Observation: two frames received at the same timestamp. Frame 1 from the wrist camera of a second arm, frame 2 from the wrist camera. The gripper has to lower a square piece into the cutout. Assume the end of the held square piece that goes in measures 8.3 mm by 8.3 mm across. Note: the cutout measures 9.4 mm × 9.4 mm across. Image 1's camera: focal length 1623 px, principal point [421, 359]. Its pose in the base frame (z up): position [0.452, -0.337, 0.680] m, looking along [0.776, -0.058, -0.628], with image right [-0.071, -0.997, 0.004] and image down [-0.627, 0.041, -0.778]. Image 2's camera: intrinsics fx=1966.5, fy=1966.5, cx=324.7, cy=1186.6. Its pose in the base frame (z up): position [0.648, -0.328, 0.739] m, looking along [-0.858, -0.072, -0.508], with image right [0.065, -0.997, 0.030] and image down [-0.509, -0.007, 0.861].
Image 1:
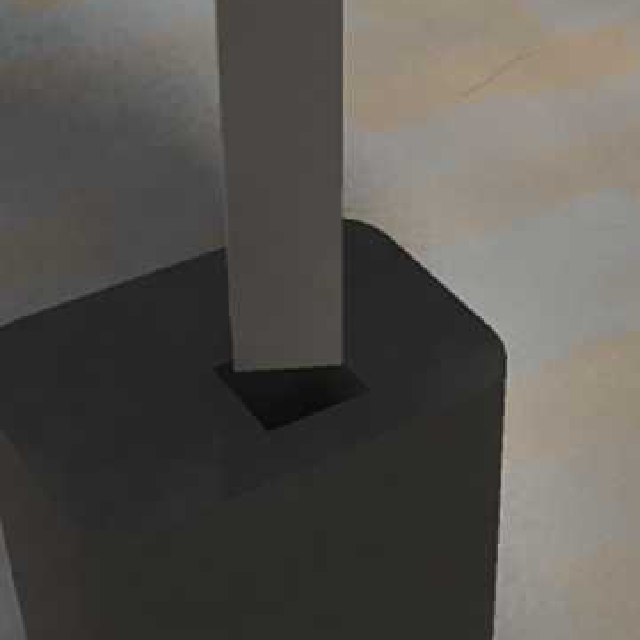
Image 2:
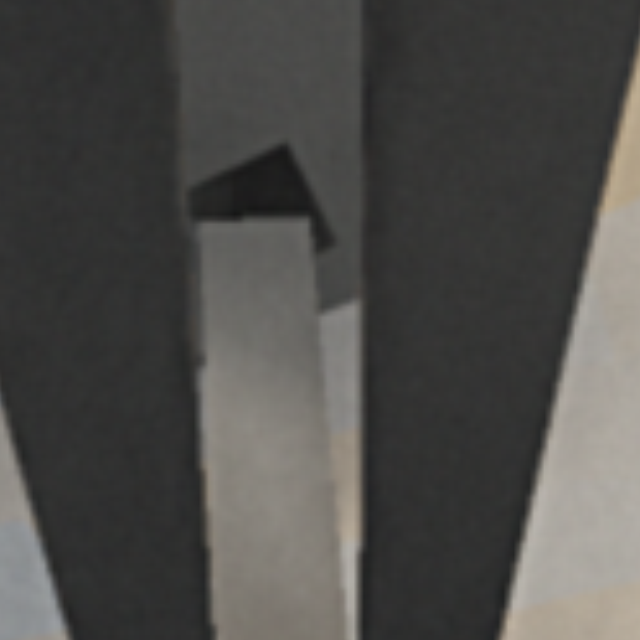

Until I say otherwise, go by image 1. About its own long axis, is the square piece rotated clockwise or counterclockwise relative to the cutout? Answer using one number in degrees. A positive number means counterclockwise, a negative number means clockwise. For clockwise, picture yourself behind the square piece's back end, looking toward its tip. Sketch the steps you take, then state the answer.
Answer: Across its tip, its midline runs from [231, 339] to [336, 333]
Matched to the cutout, that would run from [237, 352] to [329, 320]
So it's rolled about 25° clockwise
Answer: -25

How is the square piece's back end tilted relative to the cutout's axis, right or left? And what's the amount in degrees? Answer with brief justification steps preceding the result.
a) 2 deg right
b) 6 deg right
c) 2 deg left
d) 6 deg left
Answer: Tip at [284, 336]
20 mm back along its center line: [279, 110]
If it were straight, that would be at [270, 114]
The difference has a component of 8.3 px right
At about 14.1 px/mm, that's 8.3 / 14.1 = 0.6 mm
Its back end leans asin(0.6 / 20) = 2° that way, so its tip points left
Answer: a

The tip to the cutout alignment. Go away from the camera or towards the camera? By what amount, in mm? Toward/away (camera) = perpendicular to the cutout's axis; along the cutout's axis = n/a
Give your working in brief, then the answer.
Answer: Image 1: tip at [284, 336], cutout at [291, 379]
Image 2: tip at [256, 270], cutout at [259, 219]
Let g be the gap along the axis, d the offset away from image 1's camera, and s the offset to the right in image 1
s ≈ -0.3 mm
In image 1 it looks 3.4 mm out along the axis: 0.77 g + 0.64 d = 3.4
In image 2 it looks 3.6 mm out along the axis: 0.55 g - 0.84 d + 0.02 s = 3.6
Solving: g = 5.2 mm, d = -0.9 mm
Answer: away, 0.9 mm

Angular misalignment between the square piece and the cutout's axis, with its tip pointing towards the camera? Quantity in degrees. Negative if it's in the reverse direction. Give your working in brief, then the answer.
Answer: Tip at [284, 336]
20 mm back along its center line: [279, 110]
If it were straight, that would be at [270, 114]
The difference has a component of 3.4 px away from the camera
At about 7.14 px/mm, that's 3.4 / 7.14 = 0.5 mm
Its back end leans asin(0.5 / 20) = 1° that way, so its tip points towards the camera
Answer: 1
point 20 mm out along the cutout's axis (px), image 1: [278, 169]
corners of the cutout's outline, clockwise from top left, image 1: [212, 368], [312, 329], [371, 390], [268, 432]
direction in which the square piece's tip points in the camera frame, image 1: [-0.03, 0.79, 0.61]
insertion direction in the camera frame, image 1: [0.00, 0.78, 0.63]
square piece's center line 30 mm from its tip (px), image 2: [274, 532]
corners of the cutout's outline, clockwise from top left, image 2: [176, 193], [286, 141], [339, 244], [233, 292]
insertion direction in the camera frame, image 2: [-0.03, -0.86, 0.51]
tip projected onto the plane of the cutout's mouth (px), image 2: [255, 229]
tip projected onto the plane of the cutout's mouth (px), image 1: [287, 386]
